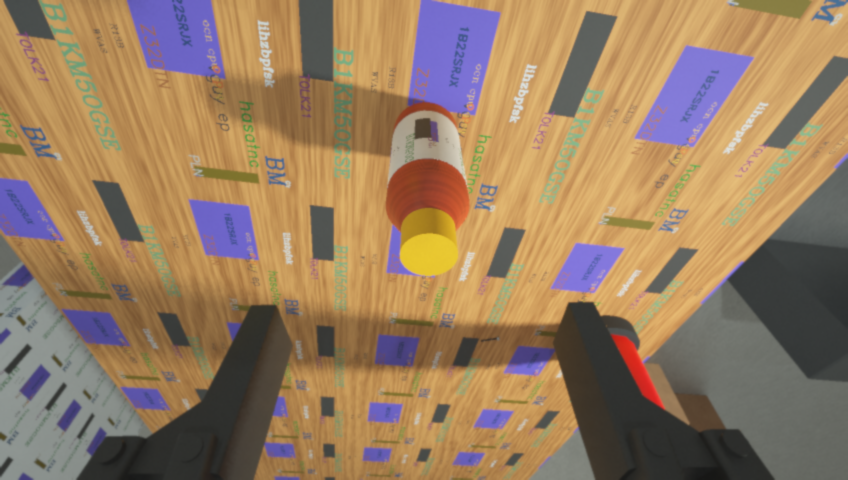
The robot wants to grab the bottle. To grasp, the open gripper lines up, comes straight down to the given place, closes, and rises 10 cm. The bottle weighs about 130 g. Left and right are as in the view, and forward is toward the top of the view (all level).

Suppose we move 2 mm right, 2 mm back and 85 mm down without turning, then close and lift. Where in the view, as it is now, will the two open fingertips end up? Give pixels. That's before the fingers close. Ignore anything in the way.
(340, 172) and (511, 171)

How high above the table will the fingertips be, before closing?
111 mm

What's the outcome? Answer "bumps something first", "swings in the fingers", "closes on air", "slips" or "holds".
closes on air

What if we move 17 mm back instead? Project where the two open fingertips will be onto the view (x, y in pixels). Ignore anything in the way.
(298, 359) and (546, 357)

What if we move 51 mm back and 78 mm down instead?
(348, 260) and (495, 259)

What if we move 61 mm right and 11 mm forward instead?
(510, 299) and (802, 296)

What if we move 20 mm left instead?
(212, 327) and (488, 324)
